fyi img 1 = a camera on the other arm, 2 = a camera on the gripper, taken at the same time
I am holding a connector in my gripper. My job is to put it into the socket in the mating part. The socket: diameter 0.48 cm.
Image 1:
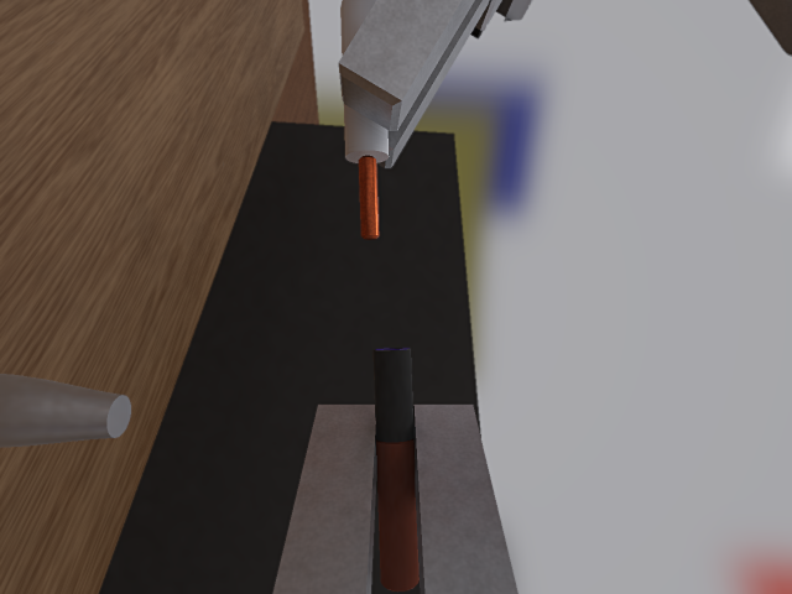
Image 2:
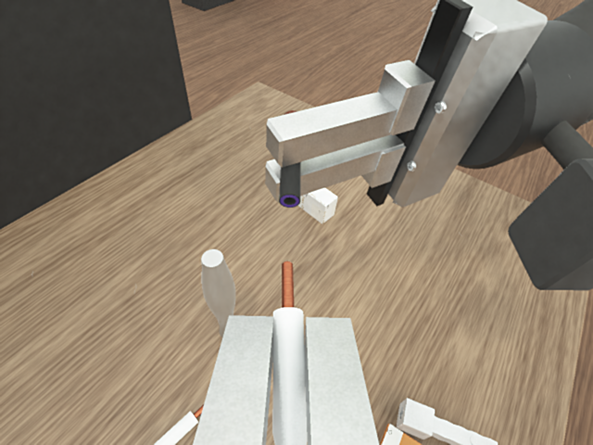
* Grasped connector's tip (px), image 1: (370, 238)
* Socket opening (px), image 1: (391, 349)
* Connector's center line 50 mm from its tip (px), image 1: (362, 12)
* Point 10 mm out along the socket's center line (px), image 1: (390, 303)
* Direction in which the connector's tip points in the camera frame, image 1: [0.04, 1.00, 0.00]
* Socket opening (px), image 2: (289, 201)
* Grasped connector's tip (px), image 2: (287, 263)
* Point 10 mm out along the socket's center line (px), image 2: (288, 222)
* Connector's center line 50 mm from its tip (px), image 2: (290, 429)
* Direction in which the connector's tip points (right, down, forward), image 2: [-0.03, -0.83, 0.56]
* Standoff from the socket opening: 24.5 mm
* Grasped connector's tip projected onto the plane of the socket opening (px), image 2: (289, 207)
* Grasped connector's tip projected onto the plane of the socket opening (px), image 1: (373, 350)
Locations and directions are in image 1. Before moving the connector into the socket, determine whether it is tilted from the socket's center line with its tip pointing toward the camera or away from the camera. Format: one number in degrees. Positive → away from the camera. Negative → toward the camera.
3
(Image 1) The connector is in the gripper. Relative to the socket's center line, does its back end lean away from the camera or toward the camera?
Toward
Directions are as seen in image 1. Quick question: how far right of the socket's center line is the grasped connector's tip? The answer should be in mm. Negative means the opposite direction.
-4.0
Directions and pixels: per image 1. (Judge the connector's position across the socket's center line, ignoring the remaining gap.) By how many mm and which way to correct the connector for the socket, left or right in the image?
4.0 mm right
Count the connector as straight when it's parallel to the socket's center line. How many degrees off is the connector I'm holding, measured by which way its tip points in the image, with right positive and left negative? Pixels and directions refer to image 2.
-3°
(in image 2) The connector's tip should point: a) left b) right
b
